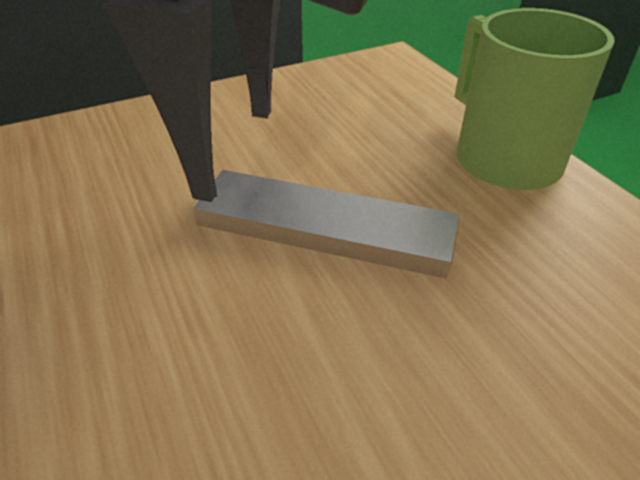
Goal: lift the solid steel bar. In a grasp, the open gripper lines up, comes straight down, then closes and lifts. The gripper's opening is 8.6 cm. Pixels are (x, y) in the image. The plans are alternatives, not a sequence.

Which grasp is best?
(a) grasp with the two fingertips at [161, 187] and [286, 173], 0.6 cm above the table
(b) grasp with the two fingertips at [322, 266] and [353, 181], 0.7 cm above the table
(b)

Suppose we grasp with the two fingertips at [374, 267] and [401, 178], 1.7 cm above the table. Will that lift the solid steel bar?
No.

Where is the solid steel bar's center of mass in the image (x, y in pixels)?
[325, 219]

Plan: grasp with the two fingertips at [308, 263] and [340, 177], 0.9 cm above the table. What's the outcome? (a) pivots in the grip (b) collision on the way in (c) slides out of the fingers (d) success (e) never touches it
d

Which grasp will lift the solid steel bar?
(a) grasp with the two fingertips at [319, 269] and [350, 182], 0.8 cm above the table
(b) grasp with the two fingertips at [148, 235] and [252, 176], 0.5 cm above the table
(a)

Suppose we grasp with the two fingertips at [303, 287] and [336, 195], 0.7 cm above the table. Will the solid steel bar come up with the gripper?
Yes

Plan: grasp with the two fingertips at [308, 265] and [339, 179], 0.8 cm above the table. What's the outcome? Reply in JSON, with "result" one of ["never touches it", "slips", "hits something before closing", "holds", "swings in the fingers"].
{"result": "holds"}
